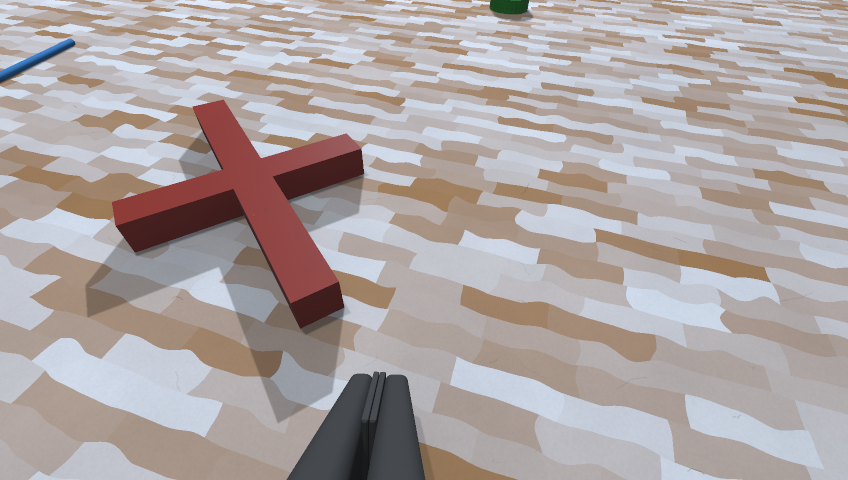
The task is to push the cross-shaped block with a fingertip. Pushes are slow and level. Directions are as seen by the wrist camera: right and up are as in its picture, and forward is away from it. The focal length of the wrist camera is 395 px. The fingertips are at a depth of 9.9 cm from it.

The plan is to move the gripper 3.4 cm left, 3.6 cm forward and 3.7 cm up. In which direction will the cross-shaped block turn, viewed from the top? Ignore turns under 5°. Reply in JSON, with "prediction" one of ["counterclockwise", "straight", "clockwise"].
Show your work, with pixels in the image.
The push goes from (379, 404) to (292, 252).
In the image, it goes mostly up.
The center of mass is at (252, 186). Projected to the push's height, it's at (250, 181).
The push's line passes through the center of mass.
Pushing up, through the center of mass, slides it with almost no turn.
Answer: {"prediction": "straight"}
